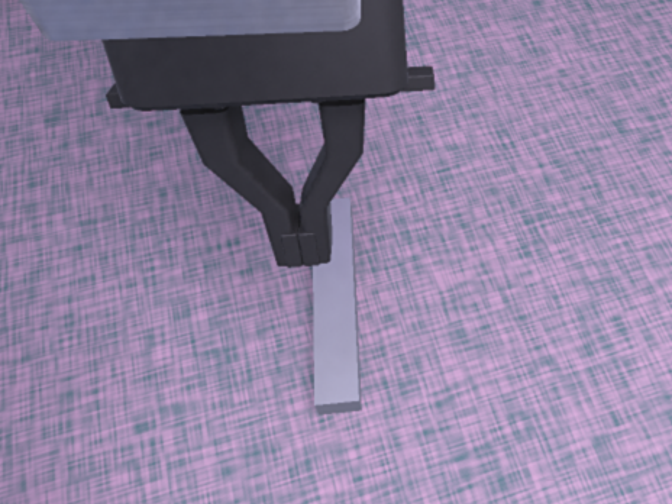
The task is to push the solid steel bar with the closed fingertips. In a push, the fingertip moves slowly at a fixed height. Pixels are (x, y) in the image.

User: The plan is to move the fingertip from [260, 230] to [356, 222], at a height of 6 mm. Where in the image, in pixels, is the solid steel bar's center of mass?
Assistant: [335, 298]

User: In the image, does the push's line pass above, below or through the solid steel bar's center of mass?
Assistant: Above it

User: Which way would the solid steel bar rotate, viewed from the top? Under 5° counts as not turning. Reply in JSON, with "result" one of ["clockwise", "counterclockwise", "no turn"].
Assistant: {"result": "clockwise"}
